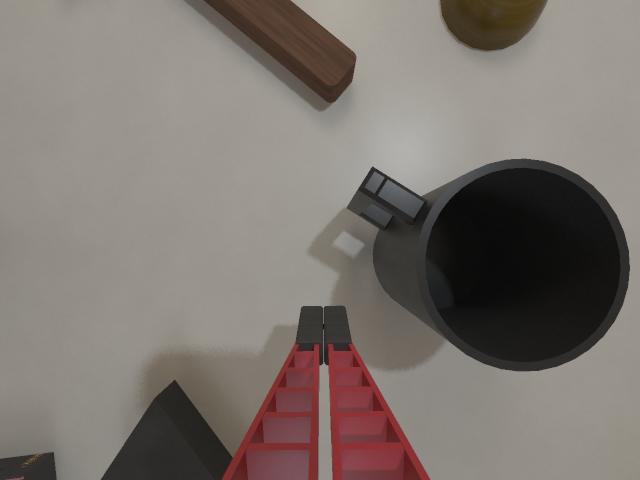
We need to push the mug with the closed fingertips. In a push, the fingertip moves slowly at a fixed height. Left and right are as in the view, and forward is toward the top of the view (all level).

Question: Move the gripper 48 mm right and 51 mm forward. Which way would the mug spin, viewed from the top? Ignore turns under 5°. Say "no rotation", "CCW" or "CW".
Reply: CW

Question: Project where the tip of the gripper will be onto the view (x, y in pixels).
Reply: (423, 208)
